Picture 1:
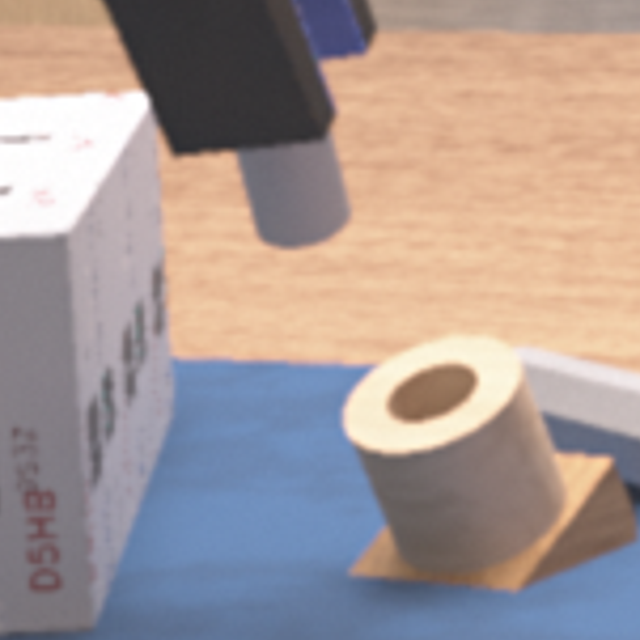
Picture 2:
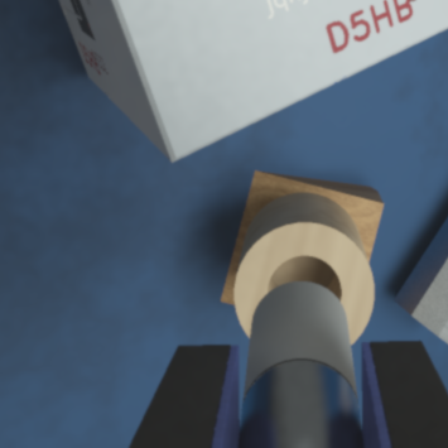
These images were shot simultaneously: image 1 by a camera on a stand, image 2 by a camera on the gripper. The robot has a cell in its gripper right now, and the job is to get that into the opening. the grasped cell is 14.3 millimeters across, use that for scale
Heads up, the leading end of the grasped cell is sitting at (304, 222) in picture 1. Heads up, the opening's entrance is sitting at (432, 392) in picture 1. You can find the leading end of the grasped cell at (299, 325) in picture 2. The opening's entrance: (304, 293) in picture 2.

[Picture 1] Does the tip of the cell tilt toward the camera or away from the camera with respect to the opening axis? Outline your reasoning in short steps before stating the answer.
If it were straight, the cell would be seen about 61° from end-on
It's seen about 57° from end-on
Its tail end leans 61 - 57 = 4° toward the camera, so its tip points away from the camera
Answer: away
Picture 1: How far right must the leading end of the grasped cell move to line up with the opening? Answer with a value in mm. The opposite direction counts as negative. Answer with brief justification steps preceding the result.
Tip at (304, 222), opening at (432, 392)
Gap along the axis ≈ 33.6 mm
Pushed straight in, it lands at (378, 404)
Its miss has a component of 54.4 px left
Scale that way ≈ 6.72 px/mm
Offset = 54.4 / 6.72 = 8.1 mm
Answer: +8.1
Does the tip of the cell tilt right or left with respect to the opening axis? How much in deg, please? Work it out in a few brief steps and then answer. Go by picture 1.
Tip at (304, 222)
10 mm back along its center line: (289, 166)
If it were straight, that would be at (281, 167)
The difference has a component of 7.9 px right
At about 6.95 px/mm, that's 7.9 / 6.95 = 1.1 mm
Its tail end leans asin(1.1 / 10) = 6° that way, so its tip points left
Answer: left, 6 deg
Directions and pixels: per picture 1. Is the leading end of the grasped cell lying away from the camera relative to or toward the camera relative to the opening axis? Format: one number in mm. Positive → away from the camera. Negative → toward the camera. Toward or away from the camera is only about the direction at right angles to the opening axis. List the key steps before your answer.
Picture 1: tip at (304, 222), opening at (432, 392)
Picture 2: tip at (299, 325), opening at (304, 293)
Let g be the gap along the axis, d the offset away from picture 1's camera, and s the offset to the right in picture 1
s ≈ -8.1 mm
In picture 1 it looks 29.9 mm out along the axis: 0.85 g + 0.53 d = 29.9
In picture 2 it looks -0.9 mm across the axis (right is positive): 0.9 d + 0.44 s = -0.9
Solving: g = 33.3 mm, d = 3.0 mm
Answer: +3.0
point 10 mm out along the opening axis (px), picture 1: (410, 339)
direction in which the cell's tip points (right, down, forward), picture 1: [0.16, 0.83, 0.53]
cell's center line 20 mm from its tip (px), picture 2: (300, 420)
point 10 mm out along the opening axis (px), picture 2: (305, 314)
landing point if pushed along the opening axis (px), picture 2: (297, 249)
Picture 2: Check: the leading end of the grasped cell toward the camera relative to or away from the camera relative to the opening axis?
toward
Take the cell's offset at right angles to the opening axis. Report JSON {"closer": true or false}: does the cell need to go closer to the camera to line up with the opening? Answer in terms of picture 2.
{"closer": false}
